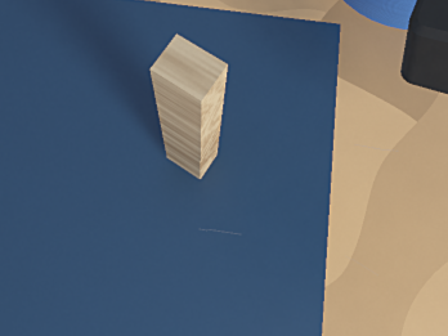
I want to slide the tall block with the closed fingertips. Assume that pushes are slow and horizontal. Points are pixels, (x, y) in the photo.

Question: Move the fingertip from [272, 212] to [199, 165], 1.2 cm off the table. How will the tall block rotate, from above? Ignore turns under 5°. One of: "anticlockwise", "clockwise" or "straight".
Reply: clockwise
